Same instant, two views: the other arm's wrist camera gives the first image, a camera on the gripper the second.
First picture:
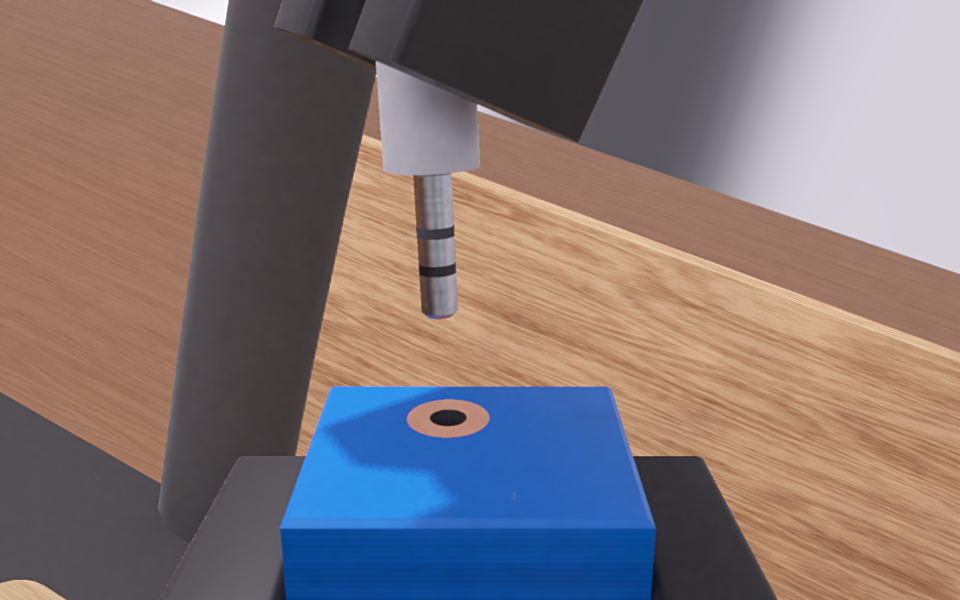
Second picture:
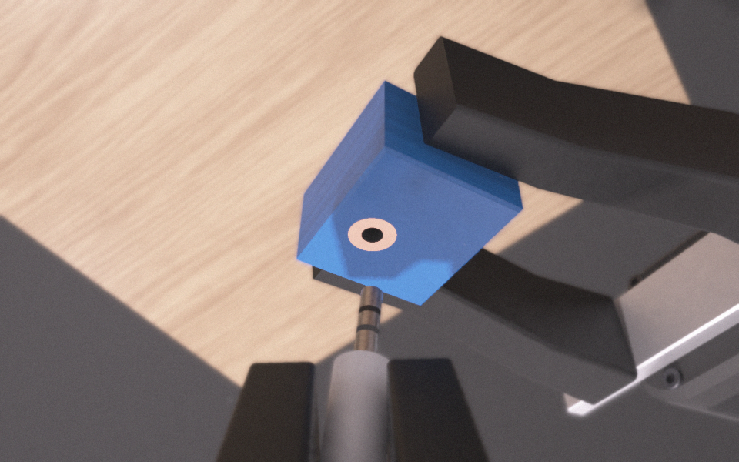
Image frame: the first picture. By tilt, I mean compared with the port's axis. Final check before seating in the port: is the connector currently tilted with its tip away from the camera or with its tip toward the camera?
It is tilted with its tip 4° toward the camera.

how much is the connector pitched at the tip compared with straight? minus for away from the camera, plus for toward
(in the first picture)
+4°

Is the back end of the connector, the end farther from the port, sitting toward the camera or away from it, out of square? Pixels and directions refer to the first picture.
Away from it

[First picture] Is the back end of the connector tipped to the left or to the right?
left

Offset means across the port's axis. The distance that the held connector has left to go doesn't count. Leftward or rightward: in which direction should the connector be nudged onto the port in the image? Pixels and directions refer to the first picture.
Rightward

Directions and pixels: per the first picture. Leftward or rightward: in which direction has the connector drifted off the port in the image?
Leftward

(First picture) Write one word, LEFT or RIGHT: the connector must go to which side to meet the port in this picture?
RIGHT
